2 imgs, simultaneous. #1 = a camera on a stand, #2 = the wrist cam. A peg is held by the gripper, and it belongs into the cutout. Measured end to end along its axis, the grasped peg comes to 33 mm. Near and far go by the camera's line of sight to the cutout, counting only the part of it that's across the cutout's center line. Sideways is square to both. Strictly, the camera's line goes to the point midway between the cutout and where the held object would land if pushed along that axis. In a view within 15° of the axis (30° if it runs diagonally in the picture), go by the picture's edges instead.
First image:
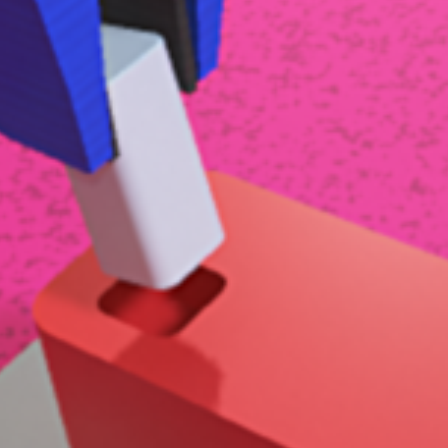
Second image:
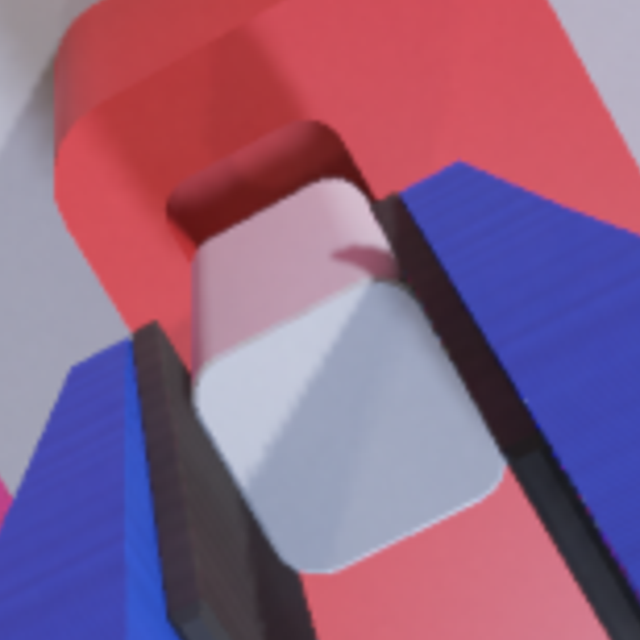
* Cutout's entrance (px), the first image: [162, 293]
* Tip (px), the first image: [162, 253]
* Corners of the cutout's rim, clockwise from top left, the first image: [87, 306], [155, 245], [236, 279], [168, 343]
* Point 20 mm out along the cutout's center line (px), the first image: [139, 188]
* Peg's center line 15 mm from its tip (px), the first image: [134, 167]
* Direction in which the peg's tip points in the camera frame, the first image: [0.22, 0.82, 0.53]
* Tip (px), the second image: [308, 293]
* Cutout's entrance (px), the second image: [282, 231]
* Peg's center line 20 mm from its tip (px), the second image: [329, 365]
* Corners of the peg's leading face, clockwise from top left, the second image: [177, 257], [345, 165], [441, 331], [271, 419]
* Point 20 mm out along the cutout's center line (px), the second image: [317, 327]
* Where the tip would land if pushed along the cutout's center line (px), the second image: [293, 254]
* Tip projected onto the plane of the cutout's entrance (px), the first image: [172, 298]

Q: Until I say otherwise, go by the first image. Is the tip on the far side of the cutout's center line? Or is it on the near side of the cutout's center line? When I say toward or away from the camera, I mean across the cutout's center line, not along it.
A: Near side

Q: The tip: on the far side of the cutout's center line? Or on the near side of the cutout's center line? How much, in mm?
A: 1.7 mm to the near side

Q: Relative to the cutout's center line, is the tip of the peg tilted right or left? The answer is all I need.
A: Right

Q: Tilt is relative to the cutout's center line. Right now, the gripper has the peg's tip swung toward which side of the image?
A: Right

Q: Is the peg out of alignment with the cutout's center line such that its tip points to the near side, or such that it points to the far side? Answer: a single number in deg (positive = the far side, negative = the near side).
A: -7

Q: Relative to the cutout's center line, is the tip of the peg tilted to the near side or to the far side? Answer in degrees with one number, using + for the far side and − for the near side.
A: -7

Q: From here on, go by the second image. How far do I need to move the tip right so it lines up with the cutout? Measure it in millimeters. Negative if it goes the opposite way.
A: -0.2
